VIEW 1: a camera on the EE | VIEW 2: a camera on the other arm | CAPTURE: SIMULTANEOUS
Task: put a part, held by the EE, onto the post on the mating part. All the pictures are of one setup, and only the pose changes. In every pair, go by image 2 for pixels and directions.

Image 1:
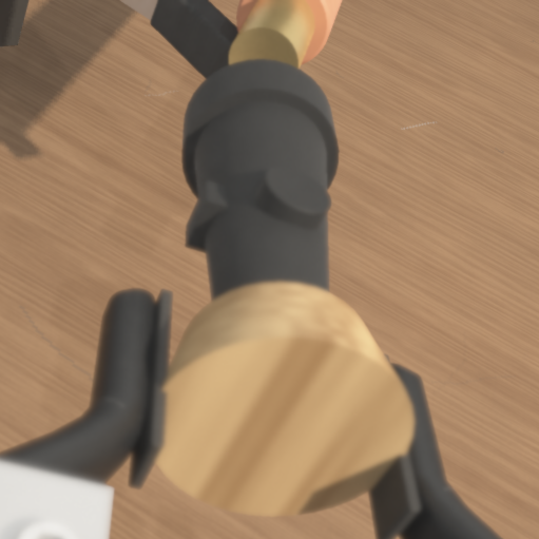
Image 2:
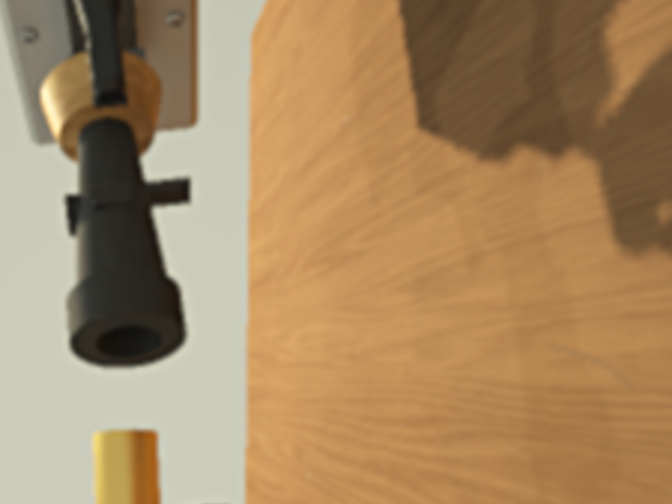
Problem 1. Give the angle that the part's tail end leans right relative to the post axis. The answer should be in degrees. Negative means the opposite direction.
-3.0
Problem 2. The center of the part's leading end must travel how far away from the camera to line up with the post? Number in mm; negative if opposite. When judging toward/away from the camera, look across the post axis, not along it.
-3.8
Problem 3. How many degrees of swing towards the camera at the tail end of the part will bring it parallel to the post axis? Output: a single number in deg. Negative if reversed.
13.6
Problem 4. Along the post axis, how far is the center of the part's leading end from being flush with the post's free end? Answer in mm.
19.6 mm

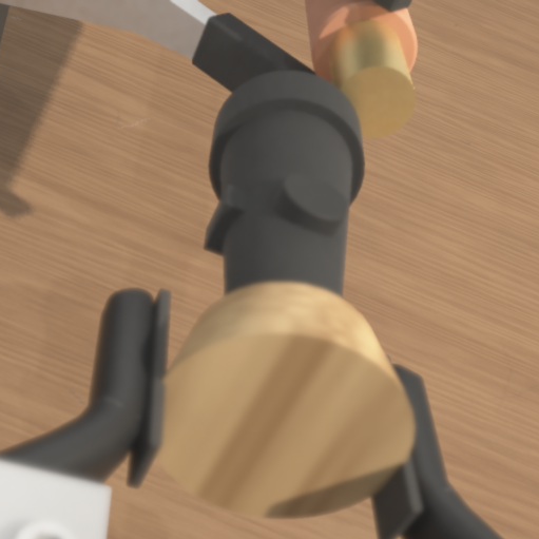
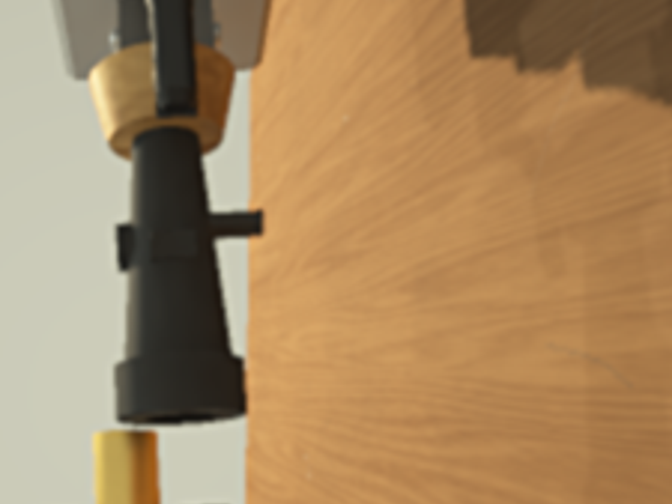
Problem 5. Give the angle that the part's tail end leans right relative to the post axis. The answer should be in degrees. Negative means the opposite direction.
-0.1
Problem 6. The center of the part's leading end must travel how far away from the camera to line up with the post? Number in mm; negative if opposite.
10.9
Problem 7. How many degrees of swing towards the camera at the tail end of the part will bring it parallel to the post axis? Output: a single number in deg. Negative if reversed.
-2.6
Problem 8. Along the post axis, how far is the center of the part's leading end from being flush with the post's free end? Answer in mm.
0.7 mm

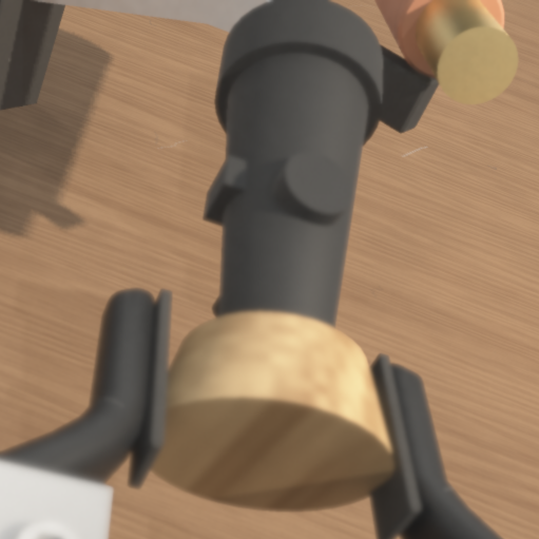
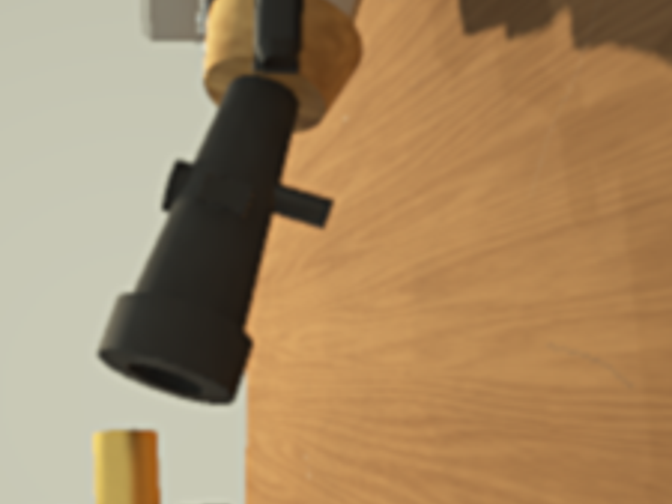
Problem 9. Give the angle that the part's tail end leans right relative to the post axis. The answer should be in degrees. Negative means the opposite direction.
21.9
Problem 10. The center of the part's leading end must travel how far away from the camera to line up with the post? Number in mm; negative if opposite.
27.6
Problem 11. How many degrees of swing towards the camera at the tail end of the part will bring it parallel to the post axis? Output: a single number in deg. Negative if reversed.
0.1
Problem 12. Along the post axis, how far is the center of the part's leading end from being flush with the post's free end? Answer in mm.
4.6 mm

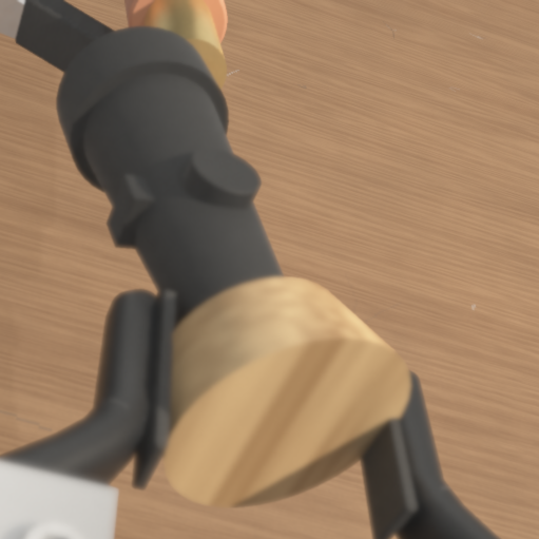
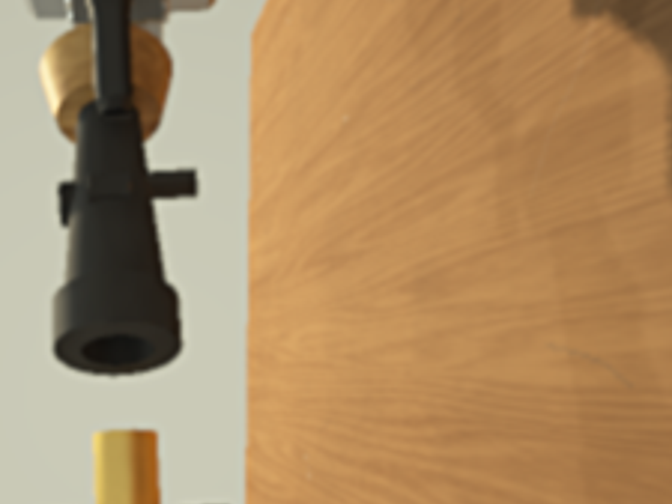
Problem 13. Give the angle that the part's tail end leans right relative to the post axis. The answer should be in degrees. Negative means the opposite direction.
0.2
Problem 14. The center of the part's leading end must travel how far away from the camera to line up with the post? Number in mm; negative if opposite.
11.3
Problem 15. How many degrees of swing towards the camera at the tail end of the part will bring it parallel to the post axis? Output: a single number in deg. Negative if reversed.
11.1
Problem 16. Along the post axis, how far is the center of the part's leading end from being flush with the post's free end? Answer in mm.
14.0 mm

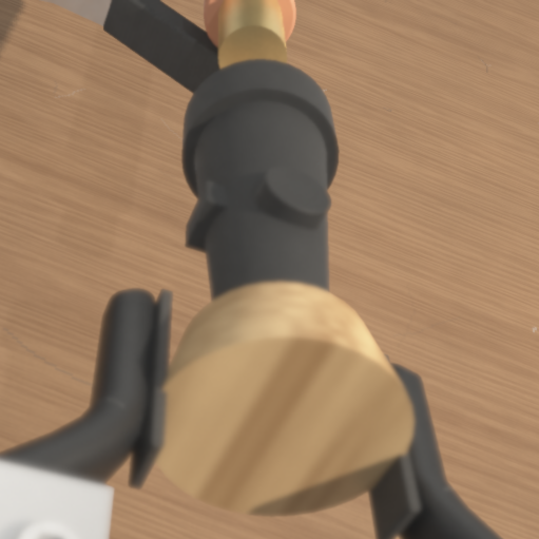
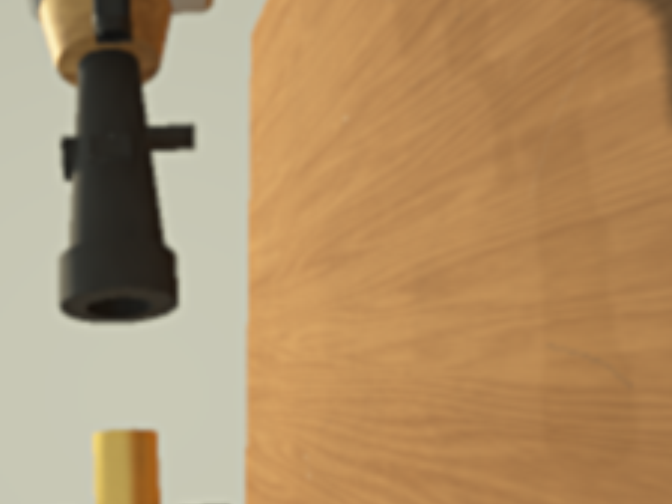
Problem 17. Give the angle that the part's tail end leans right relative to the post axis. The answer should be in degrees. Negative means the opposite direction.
0.0
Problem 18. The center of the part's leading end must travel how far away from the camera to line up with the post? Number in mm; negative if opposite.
0.0
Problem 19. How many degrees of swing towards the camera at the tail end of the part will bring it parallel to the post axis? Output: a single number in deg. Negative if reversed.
0.0
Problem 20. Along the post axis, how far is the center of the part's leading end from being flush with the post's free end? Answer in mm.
25.8 mm
